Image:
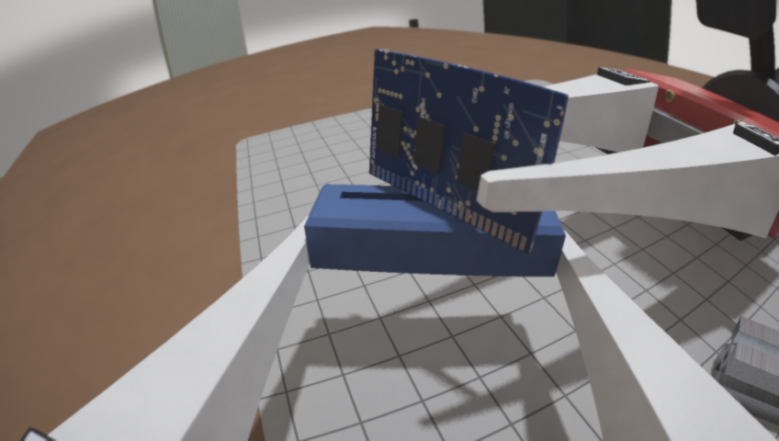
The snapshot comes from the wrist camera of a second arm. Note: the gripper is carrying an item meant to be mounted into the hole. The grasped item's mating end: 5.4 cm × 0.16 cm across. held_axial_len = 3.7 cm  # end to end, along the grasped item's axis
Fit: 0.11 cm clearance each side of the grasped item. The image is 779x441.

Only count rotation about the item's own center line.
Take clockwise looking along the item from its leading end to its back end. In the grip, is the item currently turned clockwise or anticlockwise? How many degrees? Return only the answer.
26 degrees clockwise
